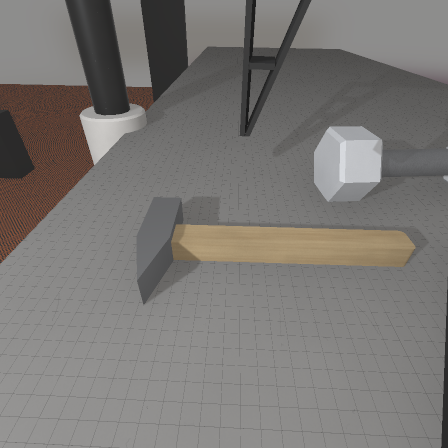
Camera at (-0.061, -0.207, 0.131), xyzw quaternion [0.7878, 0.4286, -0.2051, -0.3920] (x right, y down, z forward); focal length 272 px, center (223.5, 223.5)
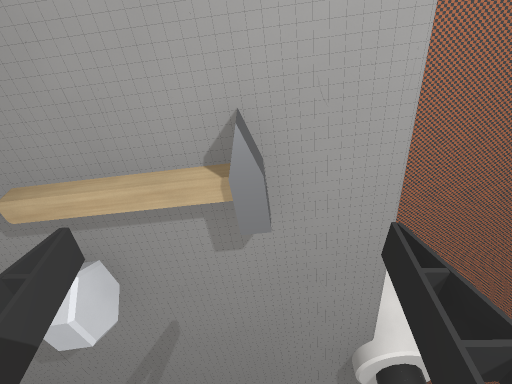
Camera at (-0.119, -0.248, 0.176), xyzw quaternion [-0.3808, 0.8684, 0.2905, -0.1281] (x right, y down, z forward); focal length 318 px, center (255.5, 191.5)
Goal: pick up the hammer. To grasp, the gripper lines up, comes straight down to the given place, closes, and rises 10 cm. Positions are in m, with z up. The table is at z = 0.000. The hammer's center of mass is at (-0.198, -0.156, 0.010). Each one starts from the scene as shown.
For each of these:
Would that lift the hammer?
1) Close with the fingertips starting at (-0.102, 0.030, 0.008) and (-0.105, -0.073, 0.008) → No.
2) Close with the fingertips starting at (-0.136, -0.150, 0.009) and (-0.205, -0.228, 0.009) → Yes.
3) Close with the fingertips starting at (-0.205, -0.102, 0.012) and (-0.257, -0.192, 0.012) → Yes.
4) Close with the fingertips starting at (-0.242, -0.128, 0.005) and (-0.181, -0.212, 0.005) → No.
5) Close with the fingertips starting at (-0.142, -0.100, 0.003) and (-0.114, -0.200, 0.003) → No.
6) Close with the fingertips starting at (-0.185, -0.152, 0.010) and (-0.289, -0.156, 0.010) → No.
